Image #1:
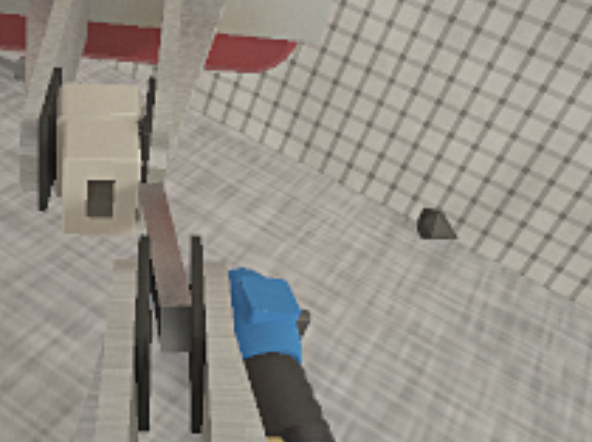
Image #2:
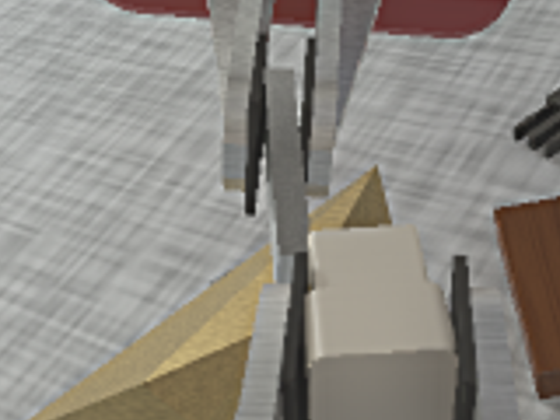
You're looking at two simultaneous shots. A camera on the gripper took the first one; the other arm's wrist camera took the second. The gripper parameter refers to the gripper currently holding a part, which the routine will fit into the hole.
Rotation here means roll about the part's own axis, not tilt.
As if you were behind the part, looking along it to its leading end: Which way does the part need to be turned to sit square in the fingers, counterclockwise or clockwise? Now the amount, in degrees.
1° clockwise
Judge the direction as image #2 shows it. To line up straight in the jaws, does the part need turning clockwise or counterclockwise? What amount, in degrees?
1° counterclockwise
